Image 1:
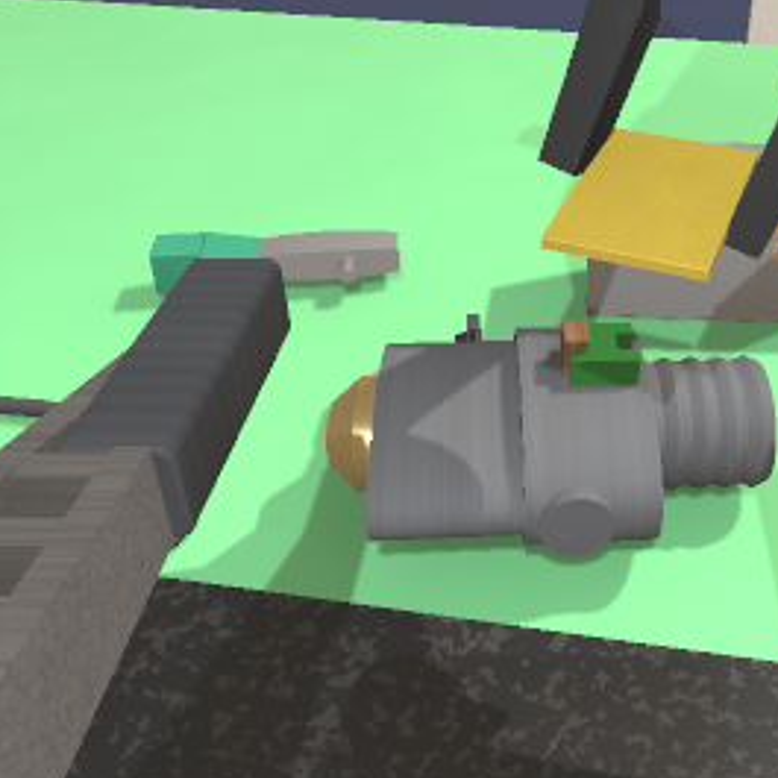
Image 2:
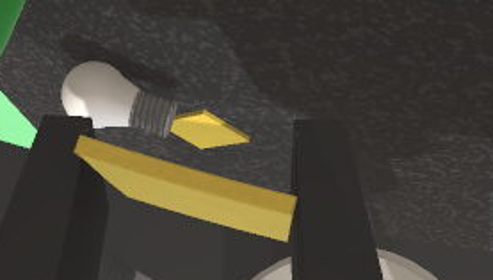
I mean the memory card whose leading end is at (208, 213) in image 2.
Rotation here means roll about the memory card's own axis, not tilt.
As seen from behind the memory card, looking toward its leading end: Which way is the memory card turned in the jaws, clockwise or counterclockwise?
clockwise
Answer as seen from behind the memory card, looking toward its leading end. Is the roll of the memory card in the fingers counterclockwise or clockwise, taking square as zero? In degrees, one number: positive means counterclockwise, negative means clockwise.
-15.6
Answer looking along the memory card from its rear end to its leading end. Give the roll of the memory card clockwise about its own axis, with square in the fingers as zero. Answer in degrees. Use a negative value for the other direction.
15.6
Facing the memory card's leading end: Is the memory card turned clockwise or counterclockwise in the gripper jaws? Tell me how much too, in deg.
15.6° counterclockwise
